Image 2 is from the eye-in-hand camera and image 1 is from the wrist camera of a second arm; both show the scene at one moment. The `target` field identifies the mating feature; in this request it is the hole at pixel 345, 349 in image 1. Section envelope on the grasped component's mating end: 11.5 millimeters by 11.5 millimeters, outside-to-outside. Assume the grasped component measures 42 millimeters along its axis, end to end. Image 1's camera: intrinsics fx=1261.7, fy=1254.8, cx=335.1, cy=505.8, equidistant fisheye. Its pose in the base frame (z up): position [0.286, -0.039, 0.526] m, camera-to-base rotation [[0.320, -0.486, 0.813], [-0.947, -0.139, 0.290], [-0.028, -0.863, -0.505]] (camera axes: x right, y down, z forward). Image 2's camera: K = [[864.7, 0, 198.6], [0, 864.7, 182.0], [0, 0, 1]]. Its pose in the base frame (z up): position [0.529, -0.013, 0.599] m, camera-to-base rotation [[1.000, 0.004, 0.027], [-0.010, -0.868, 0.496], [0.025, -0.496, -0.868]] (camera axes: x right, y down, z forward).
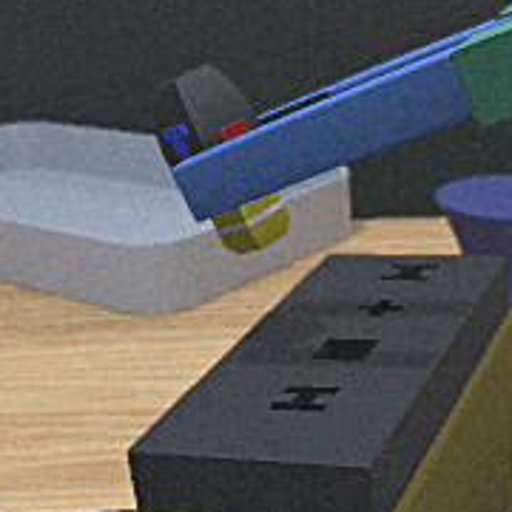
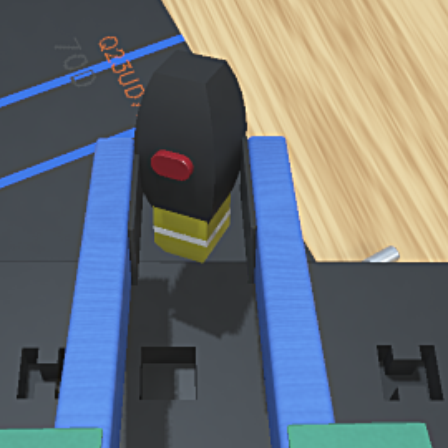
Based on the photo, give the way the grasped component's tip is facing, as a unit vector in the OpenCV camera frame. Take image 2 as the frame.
[0.01, 0.81, 0.59]

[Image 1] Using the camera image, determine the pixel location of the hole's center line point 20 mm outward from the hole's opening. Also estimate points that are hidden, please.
[336, 263]

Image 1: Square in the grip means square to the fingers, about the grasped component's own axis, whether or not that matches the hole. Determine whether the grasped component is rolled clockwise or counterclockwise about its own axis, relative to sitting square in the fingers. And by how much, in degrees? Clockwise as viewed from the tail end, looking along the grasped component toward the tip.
25.6° clockwise

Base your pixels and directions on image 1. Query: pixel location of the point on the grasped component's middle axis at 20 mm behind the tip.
[223, 164]

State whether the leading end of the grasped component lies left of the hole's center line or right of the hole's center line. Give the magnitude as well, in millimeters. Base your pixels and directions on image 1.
15.3 mm left

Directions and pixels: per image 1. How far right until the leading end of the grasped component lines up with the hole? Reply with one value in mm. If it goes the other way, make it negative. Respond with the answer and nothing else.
15.3

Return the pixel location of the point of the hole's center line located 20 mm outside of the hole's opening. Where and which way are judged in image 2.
[167, 334]

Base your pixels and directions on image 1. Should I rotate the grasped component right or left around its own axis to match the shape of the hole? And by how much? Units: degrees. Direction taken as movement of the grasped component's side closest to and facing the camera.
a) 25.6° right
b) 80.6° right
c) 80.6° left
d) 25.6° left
a

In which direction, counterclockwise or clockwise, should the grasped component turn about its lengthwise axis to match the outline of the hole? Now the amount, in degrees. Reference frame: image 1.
25.6° counterclockwise

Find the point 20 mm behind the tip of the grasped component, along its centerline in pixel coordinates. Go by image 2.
[191, 166]

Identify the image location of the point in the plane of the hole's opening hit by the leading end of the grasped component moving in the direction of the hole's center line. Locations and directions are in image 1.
[275, 338]

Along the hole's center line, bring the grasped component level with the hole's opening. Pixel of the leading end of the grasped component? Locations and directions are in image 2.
[191, 295]

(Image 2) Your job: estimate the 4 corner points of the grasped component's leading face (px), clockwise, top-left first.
[183, 228], [219, 238], [202, 263], [165, 251]

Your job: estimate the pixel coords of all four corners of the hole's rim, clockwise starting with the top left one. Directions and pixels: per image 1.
[328, 338], [379, 340], [363, 360], [310, 359]

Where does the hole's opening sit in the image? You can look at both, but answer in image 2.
[168, 372]

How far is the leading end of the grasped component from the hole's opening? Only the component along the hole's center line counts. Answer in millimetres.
22.8 mm

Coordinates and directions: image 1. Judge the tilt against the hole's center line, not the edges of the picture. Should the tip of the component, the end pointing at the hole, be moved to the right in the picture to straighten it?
No

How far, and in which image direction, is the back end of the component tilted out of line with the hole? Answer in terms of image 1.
18.8° to the left

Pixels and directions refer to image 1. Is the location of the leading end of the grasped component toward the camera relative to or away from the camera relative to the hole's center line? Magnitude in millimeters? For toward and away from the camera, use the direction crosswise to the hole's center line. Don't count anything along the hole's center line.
11.7 mm away

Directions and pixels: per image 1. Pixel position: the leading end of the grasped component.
[263, 244]

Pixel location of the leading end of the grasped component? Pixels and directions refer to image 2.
[192, 245]

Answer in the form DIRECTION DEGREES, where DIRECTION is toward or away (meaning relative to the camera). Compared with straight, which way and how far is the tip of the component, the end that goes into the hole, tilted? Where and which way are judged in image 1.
toward 6.4

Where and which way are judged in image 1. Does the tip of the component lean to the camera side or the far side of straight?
It leans to the camera side, by 6.4°.

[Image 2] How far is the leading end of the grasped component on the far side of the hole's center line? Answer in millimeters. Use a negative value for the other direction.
18.7
